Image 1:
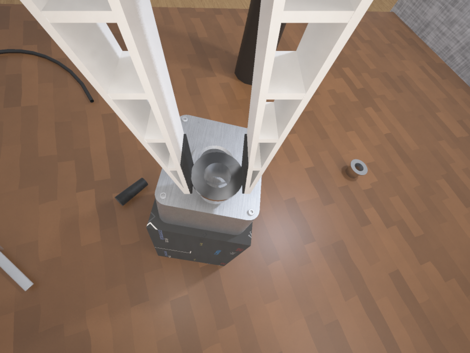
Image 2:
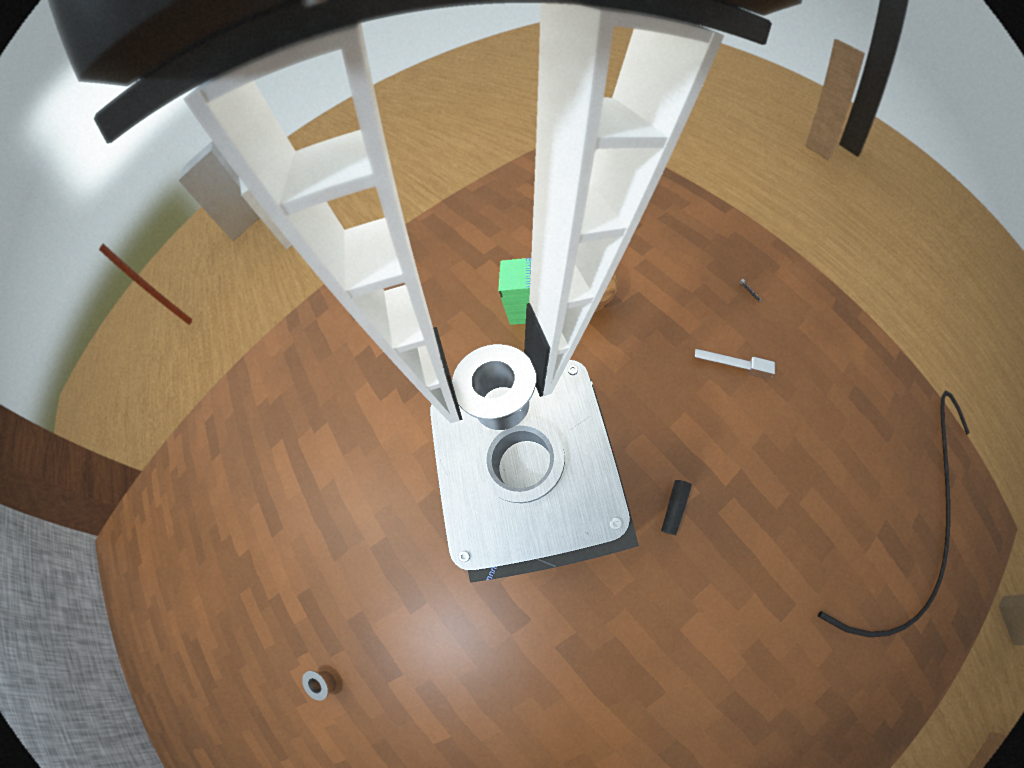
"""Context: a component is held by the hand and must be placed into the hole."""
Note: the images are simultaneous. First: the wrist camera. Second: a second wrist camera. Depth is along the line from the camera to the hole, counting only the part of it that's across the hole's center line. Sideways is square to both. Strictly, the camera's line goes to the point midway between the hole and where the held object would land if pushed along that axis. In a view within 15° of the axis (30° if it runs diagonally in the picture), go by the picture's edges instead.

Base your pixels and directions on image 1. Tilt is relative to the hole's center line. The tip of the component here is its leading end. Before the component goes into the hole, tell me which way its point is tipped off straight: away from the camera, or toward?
Away

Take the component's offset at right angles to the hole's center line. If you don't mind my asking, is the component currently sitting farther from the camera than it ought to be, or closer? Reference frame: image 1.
closer

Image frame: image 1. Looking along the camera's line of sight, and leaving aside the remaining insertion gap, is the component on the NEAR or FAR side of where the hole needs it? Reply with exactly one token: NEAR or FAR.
NEAR

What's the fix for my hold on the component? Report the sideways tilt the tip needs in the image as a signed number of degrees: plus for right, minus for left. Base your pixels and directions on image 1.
-3°

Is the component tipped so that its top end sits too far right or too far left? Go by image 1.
left
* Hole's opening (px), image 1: (216, 160)
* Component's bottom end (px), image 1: (215, 187)
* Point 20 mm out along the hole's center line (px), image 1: (220, 143)
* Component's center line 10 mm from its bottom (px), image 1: (216, 181)
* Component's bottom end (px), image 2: (501, 404)
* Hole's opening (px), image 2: (519, 458)
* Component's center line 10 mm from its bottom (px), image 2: (497, 391)
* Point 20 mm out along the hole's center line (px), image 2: (509, 443)
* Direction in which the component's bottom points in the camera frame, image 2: [0.13, 0.50, 0.85]
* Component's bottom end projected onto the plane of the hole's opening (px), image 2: (503, 407)
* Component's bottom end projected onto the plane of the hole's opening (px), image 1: (214, 189)
